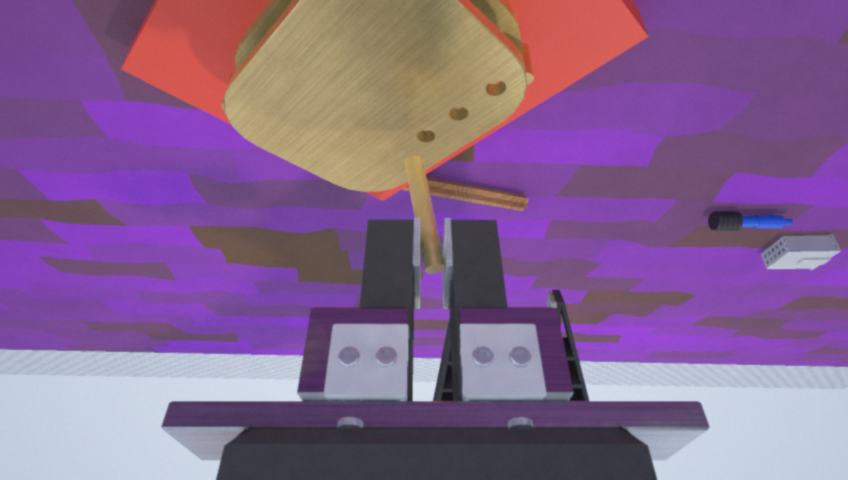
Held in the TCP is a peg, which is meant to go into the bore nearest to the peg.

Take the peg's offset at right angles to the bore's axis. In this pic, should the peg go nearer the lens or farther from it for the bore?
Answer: Farther
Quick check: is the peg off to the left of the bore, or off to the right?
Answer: It's off to the left.
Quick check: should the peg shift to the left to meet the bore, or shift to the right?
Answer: It should shift to the right.
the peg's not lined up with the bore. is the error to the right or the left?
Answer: to the left
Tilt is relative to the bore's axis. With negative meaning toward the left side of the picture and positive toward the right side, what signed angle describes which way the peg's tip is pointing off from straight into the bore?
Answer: -9.7°
